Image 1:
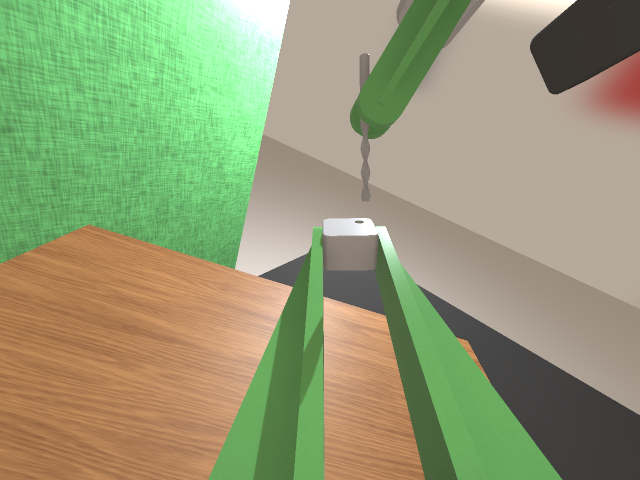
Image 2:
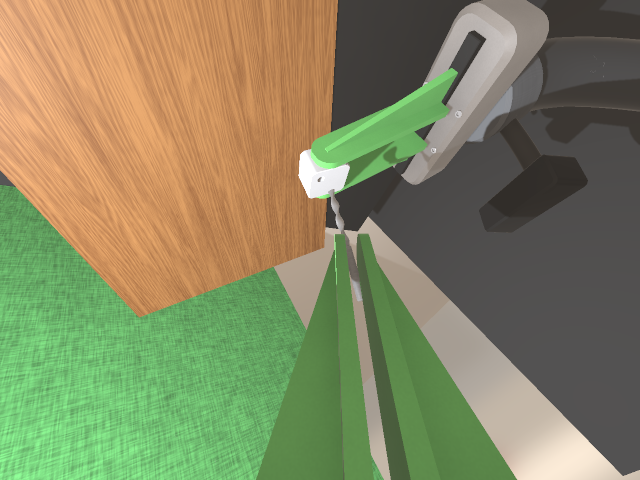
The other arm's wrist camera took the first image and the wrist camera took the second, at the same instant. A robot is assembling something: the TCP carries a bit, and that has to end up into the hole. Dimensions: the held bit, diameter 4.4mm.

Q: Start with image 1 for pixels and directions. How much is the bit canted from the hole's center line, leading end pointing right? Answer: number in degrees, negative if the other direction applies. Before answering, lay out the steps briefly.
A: Leading end at (365,201)
50 mm back along its center line: (364,89)
If it were straight, that would be at (371,84)
The difference has a component of 6.2 px left
At about 2.33 px/mm, that's 6.2 / 2.33 = 2.7 mm
Its tail end leans asin(2.7 / 50) = 3° that way, so its leading end points right
Answer: 3
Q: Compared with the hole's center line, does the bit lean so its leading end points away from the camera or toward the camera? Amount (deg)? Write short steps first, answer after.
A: If it were straight, the bit would be seen about 76° from end-on
It's seen about 85° from end-on
Its tail end leans 85 - 76 = 9° away from the camera, so its leading end points toward the camera
Answer: toward, 9°
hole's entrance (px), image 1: (359,221)
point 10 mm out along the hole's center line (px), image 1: (359,202)
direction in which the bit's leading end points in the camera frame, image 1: [0.05, 0.98, 0.22]
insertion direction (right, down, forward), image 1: [0.02, 0.92, 0.39]
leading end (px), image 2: (331,190)
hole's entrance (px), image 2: (320,179)
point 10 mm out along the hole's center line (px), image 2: (327,192)
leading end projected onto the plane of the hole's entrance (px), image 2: (323,175)
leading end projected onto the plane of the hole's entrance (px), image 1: (364,222)
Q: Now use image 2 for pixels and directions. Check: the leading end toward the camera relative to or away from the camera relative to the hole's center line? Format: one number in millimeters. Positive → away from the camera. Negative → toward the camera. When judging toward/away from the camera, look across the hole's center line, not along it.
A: -1.9
